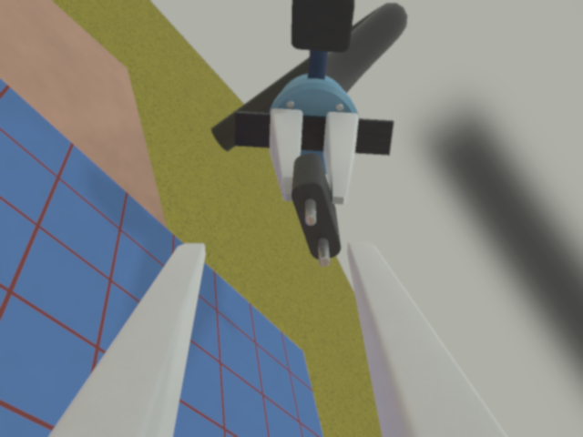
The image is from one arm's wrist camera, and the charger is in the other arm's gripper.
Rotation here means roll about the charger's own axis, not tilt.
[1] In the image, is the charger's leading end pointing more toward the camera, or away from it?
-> toward

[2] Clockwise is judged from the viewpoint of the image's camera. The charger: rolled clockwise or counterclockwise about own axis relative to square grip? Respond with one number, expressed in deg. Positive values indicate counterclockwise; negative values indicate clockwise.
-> 20.9

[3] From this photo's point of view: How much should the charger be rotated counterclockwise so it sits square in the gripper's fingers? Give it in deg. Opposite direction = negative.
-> -20.9

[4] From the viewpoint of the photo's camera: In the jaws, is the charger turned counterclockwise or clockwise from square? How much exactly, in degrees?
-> 20.9° counterclockwise
